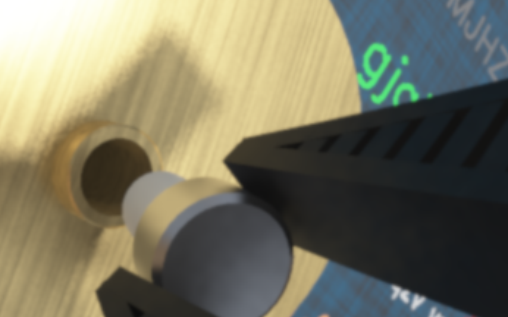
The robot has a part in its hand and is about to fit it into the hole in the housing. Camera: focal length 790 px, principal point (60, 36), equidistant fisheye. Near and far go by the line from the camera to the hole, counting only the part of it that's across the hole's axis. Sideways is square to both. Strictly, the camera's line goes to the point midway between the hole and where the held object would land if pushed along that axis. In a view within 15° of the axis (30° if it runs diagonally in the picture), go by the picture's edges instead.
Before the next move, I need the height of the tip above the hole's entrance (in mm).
11.2 mm
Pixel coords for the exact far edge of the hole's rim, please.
(149, 189)
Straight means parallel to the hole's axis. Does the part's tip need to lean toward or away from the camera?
It needs to lean toward the camera.
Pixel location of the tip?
(159, 208)
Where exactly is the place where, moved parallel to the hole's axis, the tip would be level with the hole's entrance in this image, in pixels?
(126, 195)
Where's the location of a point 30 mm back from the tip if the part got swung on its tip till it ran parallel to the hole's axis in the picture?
(279, 254)
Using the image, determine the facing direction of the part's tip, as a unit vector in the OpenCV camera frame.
[-0.14, -0.02, 0.99]
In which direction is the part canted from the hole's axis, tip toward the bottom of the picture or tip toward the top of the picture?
Up
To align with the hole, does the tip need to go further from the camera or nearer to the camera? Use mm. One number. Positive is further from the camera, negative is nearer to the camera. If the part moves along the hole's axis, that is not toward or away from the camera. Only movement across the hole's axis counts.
-2.8
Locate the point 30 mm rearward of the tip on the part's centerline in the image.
(225, 267)
